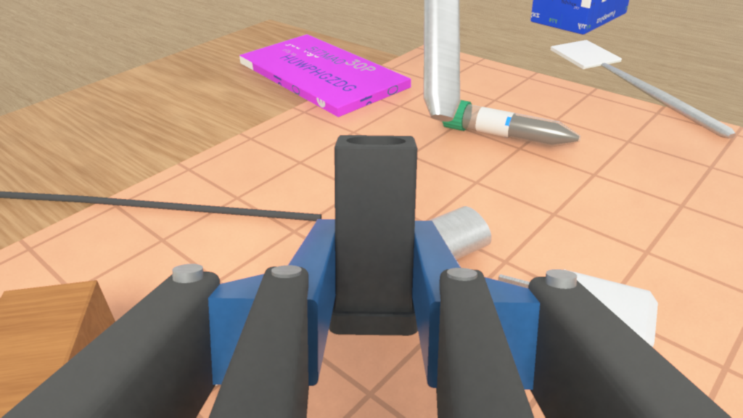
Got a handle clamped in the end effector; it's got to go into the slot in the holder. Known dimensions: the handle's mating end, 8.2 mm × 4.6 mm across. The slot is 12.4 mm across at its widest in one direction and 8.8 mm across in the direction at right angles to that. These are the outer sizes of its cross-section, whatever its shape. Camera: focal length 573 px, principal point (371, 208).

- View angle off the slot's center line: 79.0 degrees
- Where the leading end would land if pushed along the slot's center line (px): (440, 140)
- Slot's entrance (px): (376, 140)

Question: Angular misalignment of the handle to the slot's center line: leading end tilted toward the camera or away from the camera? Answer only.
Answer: Toward

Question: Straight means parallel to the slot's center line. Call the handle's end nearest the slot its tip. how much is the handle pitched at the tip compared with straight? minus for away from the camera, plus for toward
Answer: +31.0°
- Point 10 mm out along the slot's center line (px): (376, 91)
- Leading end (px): (441, 117)
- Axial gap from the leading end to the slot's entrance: 5 mm

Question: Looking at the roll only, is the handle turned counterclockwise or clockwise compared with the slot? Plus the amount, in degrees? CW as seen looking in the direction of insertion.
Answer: Counterclockwise, 28.3 degrees
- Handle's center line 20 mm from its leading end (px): (441, 30)
